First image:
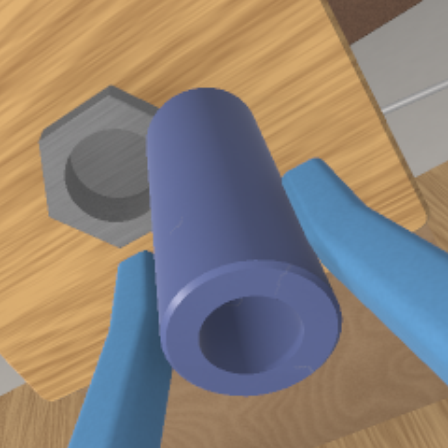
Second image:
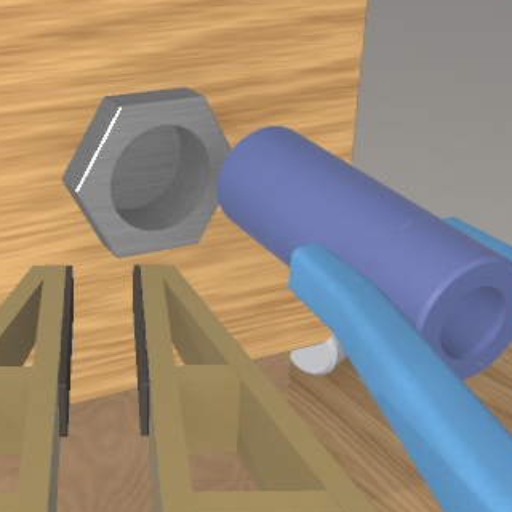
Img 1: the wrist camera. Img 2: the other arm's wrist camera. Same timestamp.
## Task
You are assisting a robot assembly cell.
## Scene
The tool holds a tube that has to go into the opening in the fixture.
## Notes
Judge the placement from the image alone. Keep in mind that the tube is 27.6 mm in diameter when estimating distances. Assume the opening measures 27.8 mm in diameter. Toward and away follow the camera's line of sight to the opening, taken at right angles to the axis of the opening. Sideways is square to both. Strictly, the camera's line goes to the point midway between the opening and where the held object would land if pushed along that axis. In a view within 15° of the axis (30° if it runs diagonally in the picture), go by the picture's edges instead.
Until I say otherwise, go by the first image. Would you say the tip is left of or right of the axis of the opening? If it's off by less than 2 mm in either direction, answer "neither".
Right
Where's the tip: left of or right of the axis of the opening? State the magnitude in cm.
2.28 cm right
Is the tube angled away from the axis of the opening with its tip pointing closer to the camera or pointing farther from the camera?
Closer
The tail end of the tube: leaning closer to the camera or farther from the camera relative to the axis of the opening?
Farther
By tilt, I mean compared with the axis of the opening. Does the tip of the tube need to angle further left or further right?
Further right
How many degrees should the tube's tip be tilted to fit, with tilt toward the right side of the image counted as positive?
2°
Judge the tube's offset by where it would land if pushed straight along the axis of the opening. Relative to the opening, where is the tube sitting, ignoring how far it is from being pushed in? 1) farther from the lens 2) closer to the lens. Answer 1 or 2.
2
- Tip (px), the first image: [201, 141]
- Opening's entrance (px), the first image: [115, 177]
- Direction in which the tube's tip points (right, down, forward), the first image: [0.05, -0.55, 0.83]
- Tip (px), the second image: [264, 177]
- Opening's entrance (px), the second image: [161, 178]
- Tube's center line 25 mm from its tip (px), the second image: [323, 218]
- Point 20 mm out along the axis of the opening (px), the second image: [201, 207]
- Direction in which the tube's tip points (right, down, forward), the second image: [-0.41, -0.36, 0.84]
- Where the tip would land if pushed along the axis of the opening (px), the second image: [250, 168]
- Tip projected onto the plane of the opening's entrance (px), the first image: [199, 131]
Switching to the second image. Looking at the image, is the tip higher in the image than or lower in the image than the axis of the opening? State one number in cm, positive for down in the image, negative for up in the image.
-1.43
